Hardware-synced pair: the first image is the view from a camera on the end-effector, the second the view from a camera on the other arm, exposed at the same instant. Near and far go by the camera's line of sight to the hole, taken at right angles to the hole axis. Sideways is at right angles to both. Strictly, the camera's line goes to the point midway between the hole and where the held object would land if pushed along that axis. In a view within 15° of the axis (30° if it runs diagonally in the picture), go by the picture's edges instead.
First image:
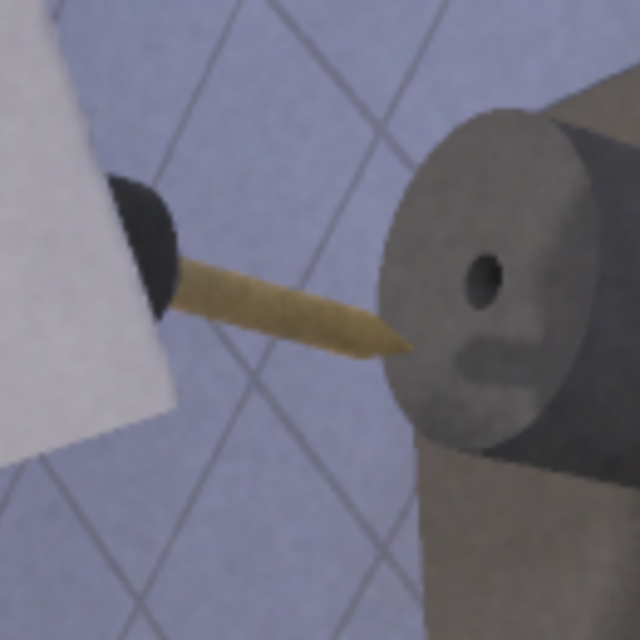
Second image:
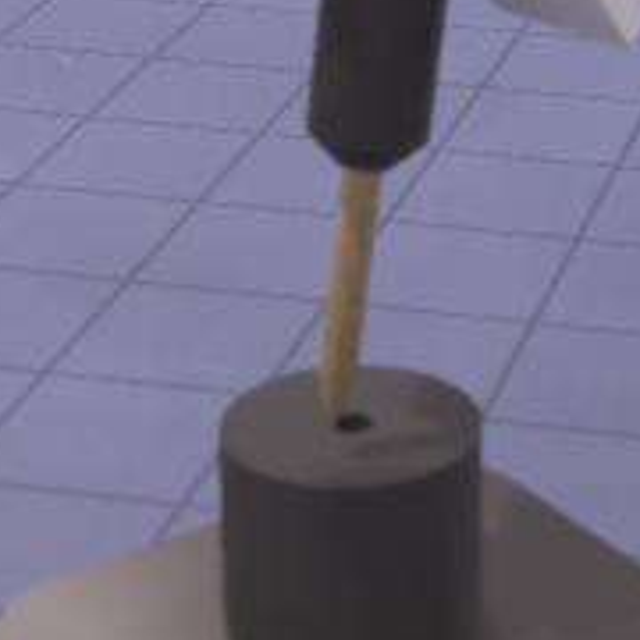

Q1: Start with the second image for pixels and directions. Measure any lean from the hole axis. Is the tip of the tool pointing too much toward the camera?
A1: Yes

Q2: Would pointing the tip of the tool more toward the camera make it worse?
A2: Yes

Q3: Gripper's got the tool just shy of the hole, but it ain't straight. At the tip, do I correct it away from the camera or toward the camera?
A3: Away

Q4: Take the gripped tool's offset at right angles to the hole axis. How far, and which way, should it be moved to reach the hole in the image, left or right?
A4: 1.2 mm right

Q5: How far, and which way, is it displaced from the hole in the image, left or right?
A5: 1.2 mm left

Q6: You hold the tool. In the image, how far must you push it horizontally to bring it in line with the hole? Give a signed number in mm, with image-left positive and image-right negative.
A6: -1.2 mm

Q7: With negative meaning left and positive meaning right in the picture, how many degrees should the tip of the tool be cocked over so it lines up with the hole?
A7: 7°

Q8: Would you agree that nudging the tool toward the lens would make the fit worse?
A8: Yes

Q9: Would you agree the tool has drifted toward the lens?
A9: Yes

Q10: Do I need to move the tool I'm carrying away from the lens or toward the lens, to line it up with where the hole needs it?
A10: I need to move it away from the lens.
